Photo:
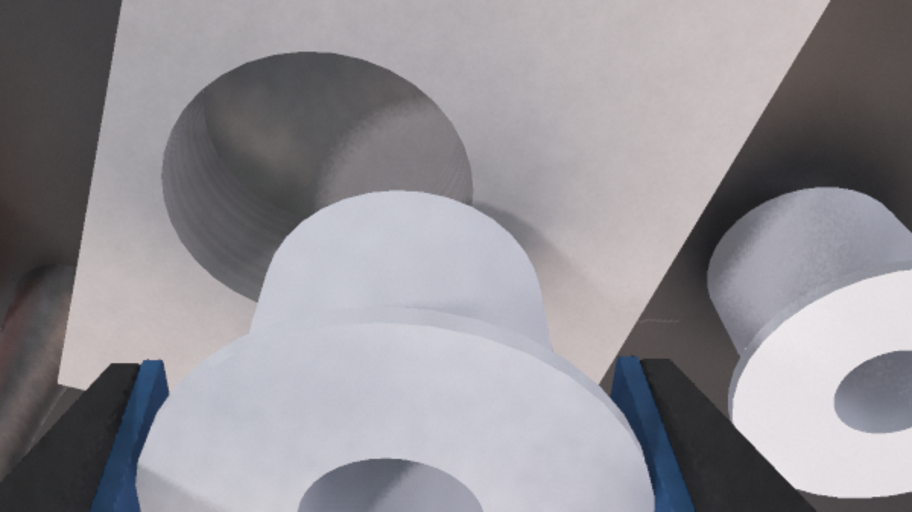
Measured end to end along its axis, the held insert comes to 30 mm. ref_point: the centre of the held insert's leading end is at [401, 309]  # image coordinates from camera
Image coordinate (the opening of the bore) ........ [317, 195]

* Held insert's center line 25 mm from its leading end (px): [393, 477]
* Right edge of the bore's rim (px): [471, 208]
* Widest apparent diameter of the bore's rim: 311 px
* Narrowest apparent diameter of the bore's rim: 261 px
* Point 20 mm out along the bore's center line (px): [298, 299]
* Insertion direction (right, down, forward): [0.02, -0.45, 0.89]
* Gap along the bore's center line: 7.2 mm
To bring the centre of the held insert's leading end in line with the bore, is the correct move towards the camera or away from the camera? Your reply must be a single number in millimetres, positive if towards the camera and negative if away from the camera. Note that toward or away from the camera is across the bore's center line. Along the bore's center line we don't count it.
11.4
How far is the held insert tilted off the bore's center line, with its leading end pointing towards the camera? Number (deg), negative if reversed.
-1
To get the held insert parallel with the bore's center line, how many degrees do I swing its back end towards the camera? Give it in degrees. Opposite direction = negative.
-1
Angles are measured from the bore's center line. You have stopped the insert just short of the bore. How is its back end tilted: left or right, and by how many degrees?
Left, 2°
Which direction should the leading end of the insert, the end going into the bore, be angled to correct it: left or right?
left
